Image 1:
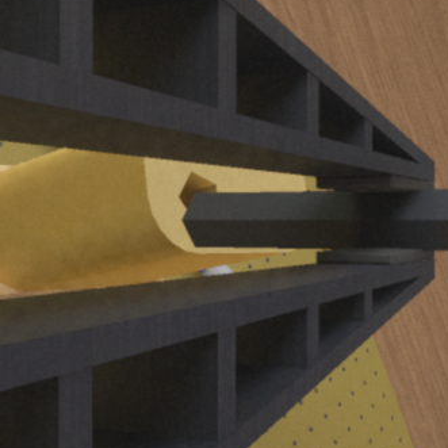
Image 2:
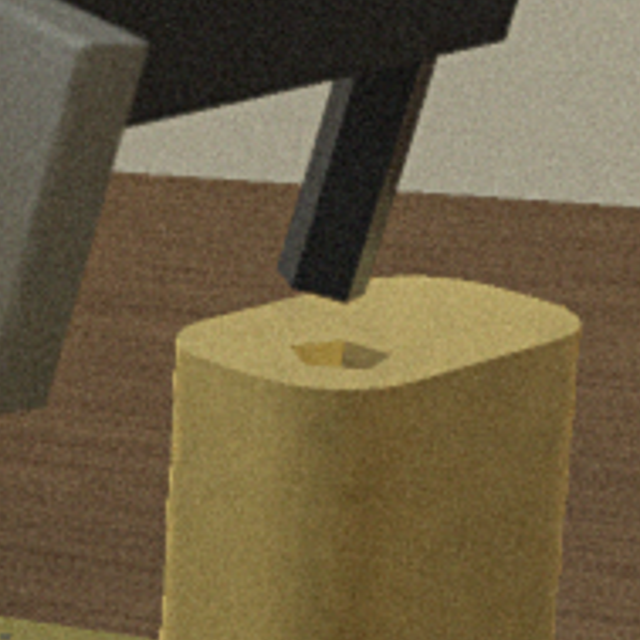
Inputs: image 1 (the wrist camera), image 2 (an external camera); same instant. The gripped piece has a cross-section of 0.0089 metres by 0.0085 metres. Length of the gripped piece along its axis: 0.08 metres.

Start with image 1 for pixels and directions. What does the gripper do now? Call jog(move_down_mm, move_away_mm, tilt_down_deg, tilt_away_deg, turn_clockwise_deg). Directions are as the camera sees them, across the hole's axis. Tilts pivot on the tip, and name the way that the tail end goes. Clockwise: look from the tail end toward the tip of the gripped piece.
jog(-3.6, 12.9, -12, -5, 3)
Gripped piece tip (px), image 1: x=200, y=220
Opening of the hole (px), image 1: x=201, y=198
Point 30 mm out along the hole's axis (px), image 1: x=331, y=163
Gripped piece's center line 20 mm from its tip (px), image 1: x=308, y=220
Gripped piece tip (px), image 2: x=320, y=285
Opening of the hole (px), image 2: x=339, y=354
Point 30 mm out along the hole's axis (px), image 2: x=359, y=63
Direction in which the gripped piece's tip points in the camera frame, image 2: [-0.26, 0.92, 0.29]
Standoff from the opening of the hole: 10.7 mm
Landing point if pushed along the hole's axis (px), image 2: x=313, y=391
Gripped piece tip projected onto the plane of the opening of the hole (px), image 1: x=154, y=231
